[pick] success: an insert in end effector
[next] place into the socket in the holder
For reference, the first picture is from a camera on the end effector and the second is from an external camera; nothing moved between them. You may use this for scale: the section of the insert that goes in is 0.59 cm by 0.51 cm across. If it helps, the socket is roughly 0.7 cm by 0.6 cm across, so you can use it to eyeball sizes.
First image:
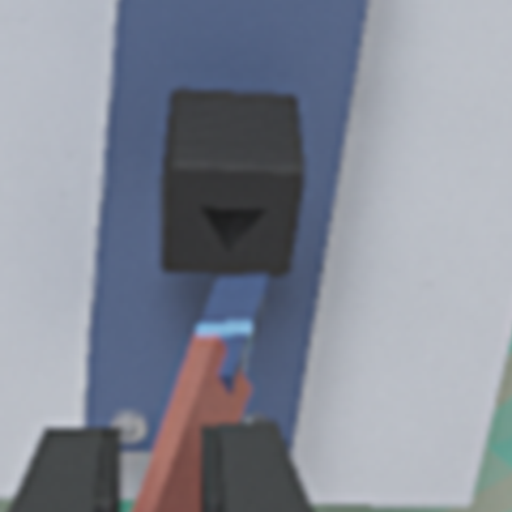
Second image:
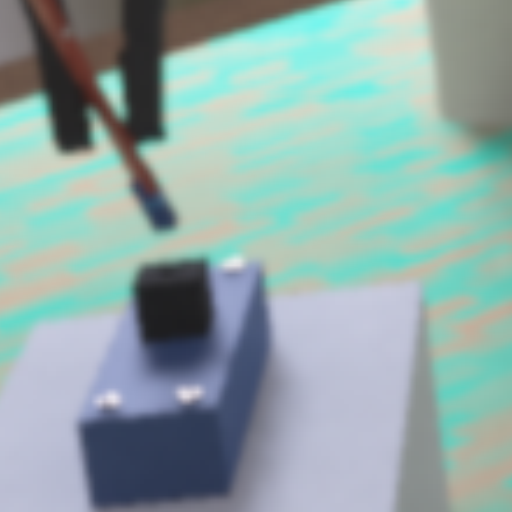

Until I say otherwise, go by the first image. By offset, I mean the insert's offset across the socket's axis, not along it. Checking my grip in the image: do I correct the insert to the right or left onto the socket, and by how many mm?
Left, 2 mm

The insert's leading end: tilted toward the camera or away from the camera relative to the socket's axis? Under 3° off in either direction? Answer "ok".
Toward

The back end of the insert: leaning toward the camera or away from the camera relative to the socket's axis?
Away

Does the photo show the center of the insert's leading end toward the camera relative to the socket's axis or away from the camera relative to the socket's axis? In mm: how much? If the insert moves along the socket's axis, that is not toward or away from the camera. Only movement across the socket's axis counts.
0 mm

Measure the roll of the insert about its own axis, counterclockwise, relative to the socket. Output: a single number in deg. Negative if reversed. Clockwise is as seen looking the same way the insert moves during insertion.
30.6
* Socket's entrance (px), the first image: [231, 223]
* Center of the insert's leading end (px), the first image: [250, 287]
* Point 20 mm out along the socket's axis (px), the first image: [238, 376]
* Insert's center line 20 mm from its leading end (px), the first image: [185, 465]
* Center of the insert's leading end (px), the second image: [170, 227]
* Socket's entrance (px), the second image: [169, 270]
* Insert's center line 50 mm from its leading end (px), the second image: [47, 8]
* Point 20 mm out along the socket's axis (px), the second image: [154, 172]
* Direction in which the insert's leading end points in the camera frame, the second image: [0.47, 0.79, 0.40]
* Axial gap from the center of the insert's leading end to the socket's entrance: 9 mm
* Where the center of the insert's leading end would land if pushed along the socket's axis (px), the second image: [177, 269]
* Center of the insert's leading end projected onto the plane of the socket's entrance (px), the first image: [246, 224]

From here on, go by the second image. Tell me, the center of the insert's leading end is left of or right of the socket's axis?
Right

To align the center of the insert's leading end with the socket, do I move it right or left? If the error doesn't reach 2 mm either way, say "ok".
ok
